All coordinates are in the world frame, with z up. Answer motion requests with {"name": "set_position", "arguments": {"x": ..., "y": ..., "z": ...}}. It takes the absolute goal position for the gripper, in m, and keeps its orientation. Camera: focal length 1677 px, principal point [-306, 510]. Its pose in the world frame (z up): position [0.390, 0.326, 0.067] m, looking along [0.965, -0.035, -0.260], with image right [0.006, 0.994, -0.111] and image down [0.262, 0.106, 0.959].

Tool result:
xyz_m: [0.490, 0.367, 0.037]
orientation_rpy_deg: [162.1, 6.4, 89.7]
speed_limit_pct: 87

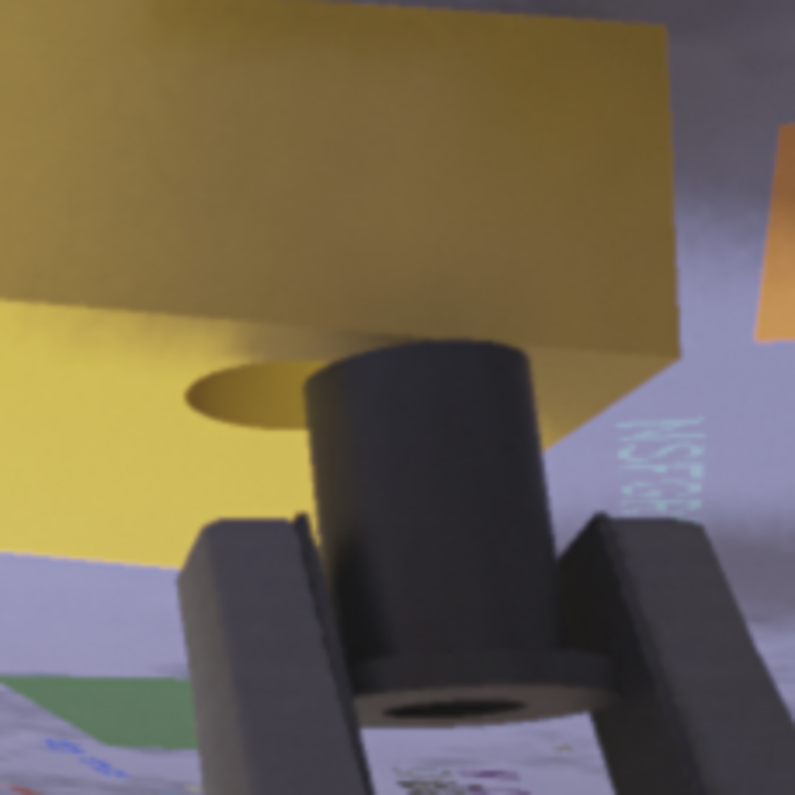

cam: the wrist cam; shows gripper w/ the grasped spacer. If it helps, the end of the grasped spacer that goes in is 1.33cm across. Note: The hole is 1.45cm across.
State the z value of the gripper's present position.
0.037
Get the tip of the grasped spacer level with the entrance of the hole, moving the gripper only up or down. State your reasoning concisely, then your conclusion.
Now at [0.490, 0.367, 0.037]
Move by [0.000, 0.000, -0.003]
x: 0.490 + 0.000 = 0.490
y: 0.367 + 0.000 = 0.367
z: 0.037 - 0.003 = 0.034
Final answer: {"name": "set_position", "arguments": {"x": 0.490, "y": 0.367, "z": 0.034}}
